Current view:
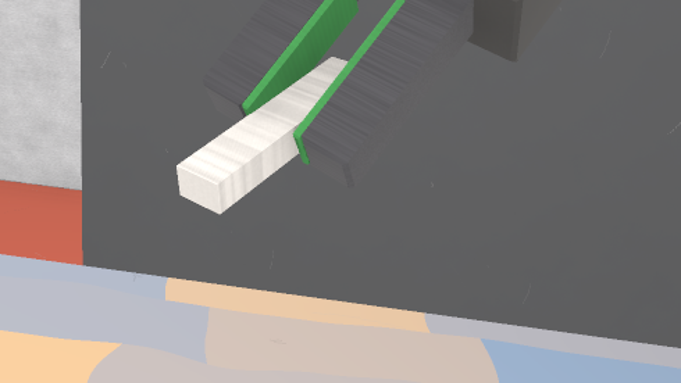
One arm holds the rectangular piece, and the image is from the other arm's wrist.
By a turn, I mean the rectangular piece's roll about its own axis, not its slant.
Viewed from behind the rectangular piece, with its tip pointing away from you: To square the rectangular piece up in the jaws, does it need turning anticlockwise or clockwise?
Anticlockwise
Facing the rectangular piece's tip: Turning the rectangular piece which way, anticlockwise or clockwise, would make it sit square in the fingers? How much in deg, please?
10° clockwise
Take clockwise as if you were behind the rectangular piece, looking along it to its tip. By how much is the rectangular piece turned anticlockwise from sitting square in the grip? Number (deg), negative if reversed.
-10
